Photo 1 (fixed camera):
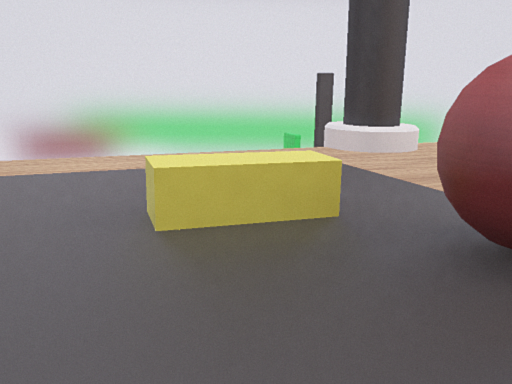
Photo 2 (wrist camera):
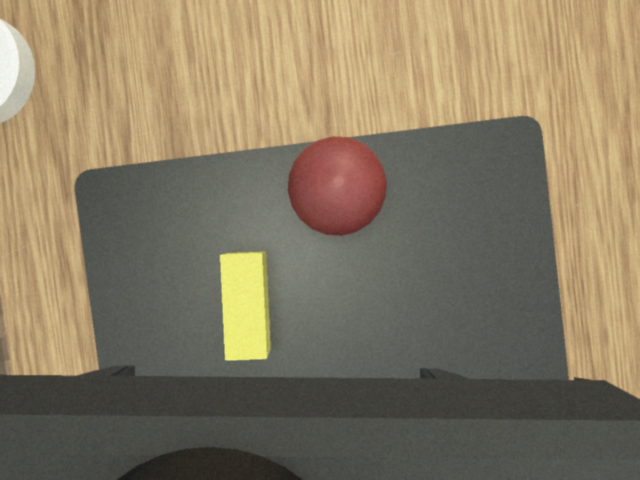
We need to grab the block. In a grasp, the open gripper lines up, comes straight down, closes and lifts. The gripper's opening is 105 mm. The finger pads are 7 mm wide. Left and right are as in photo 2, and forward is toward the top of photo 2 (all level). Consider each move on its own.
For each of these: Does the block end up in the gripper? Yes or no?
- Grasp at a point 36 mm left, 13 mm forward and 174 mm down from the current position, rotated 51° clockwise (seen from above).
No
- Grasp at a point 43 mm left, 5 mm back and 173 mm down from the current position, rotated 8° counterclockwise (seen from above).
Yes
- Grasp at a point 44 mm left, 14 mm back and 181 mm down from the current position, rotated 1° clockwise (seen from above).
Yes
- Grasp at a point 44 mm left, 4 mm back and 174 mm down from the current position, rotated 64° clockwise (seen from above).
Yes
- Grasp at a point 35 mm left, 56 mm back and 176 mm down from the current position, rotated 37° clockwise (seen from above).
No
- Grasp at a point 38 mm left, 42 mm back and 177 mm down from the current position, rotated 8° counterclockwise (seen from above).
Yes
